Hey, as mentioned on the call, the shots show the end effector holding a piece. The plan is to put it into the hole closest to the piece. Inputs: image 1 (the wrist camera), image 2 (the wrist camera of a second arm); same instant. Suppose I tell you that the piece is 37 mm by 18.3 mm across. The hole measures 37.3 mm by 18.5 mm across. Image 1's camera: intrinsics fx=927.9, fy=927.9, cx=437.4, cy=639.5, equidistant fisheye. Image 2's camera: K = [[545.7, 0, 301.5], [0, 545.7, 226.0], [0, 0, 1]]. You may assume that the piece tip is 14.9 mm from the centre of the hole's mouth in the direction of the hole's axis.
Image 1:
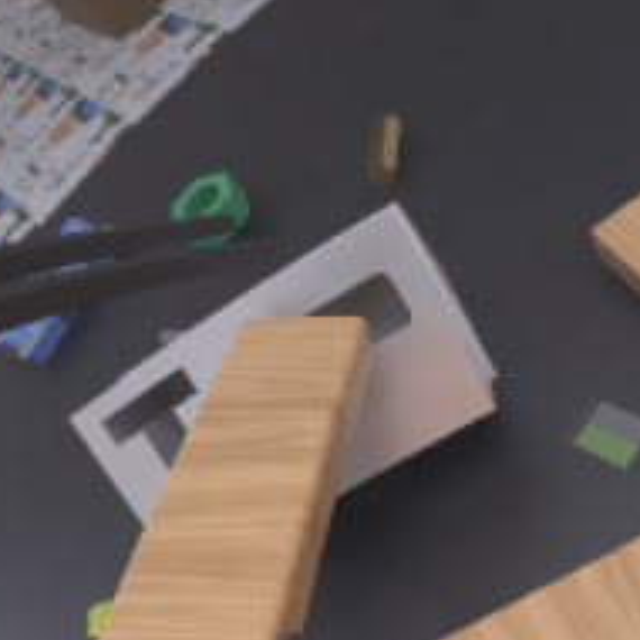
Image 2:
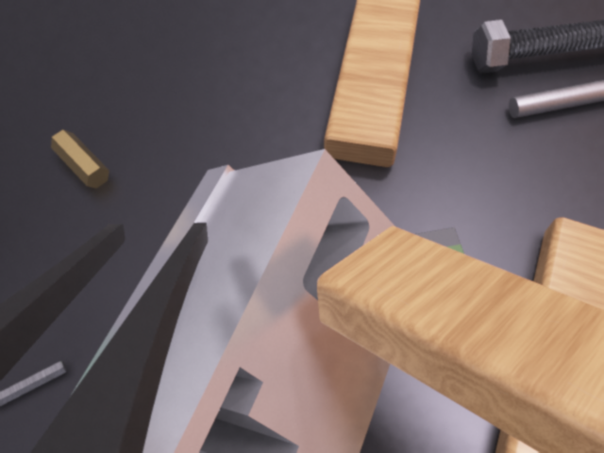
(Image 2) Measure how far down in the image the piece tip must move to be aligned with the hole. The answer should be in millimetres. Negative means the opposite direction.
-6.4
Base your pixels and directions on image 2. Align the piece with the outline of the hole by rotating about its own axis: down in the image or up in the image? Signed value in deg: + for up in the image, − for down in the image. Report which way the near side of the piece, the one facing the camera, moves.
-28
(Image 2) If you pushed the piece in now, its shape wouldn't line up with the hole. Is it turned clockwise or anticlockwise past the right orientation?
It's turned clockwise past it.
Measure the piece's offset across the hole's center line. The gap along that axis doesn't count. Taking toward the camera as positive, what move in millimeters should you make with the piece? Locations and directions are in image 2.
-7.8 mm
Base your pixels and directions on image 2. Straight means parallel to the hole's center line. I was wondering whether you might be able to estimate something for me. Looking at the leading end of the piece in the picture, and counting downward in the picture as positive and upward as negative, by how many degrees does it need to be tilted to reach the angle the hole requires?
+23°
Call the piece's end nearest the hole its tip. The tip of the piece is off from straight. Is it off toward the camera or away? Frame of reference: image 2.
toward
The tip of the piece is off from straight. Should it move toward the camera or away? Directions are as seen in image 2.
away
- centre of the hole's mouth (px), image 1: (346, 326)
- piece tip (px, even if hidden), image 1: (306, 342)
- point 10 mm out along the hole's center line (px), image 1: (342, 330)
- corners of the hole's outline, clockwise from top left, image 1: (277, 332), (384, 268), (416, 320), (310, 382)
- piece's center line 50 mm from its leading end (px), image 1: (265, 451)
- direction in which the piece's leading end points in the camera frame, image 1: [0.10, -0.77, 0.63]
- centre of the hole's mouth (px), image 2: (338, 252)
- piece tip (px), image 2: (356, 271)
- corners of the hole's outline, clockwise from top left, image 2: (342, 192), (371, 223), (334, 314), (299, 285)
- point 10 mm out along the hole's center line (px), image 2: (360, 251)
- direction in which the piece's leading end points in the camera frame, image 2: [-0.71, -0.32, 0.63]
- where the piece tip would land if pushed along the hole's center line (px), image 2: (322, 272)
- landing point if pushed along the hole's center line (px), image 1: (314, 334)
